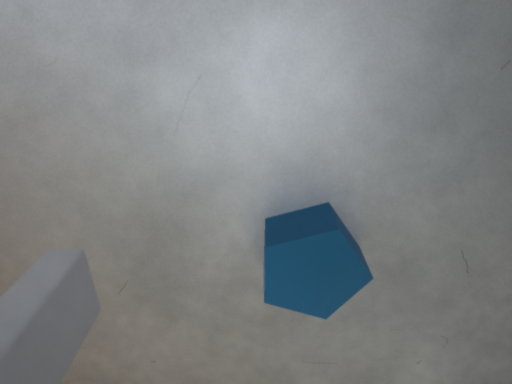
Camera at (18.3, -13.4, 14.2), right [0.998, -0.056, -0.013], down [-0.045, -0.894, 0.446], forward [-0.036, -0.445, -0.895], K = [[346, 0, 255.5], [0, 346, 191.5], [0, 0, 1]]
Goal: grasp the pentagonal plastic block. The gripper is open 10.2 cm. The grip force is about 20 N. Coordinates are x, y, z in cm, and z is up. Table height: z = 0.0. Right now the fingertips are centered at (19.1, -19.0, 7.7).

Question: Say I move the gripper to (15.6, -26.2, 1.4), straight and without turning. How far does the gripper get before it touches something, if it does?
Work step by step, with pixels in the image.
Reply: Path of the gripper's tip: (305, 280) to (220, 309)
Height above the table: 7.7 cm to 1.4 cm
After 8.7 cm, a finger hits the pentagonal plastic block at (358, 291).
Answer: About 8.7 cm
